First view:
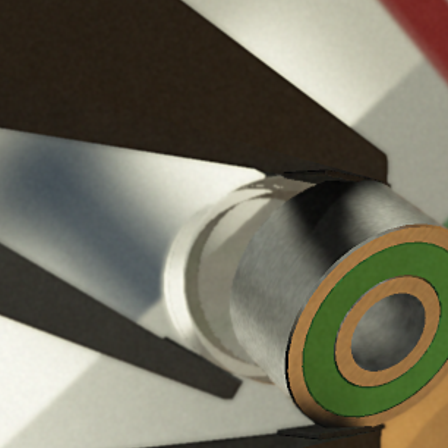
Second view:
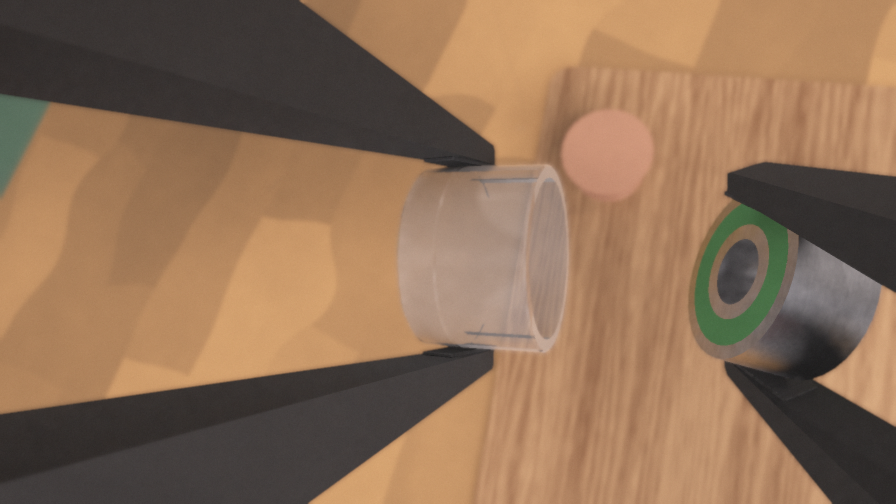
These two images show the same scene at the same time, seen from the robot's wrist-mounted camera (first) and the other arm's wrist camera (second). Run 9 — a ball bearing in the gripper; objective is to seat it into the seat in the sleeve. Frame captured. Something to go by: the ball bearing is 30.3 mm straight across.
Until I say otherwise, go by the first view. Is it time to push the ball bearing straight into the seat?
Not yet. Tilt the ball bearing's tail end 17° left and 28° toward the top of the picture, pivoting on its leading end. Move the ball bearing 2.7 mm right. Then push it straight in.
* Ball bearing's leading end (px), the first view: (327, 278)
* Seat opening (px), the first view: (287, 280)
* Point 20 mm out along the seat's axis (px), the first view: (320, 279)
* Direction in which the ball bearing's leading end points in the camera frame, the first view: [-0.51, -0.47, 0.72]
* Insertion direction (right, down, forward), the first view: [-0.27, 0.00, 0.96]
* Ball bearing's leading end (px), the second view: (737, 271)
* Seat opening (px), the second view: (550, 258)
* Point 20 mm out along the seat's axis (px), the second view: (659, 260)
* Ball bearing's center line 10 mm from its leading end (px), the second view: (788, 286)
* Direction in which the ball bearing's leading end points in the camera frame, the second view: [-0.95, -0.27, -0.16]
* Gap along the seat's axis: 32.8 mm
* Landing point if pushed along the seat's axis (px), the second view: (547, 266)
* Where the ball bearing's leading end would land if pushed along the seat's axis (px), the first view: (271, 282)
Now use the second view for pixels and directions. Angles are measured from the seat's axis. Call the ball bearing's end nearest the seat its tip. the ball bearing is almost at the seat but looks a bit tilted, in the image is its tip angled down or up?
its tip is angled up.
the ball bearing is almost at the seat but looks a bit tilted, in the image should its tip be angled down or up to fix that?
its tip should be angled down.
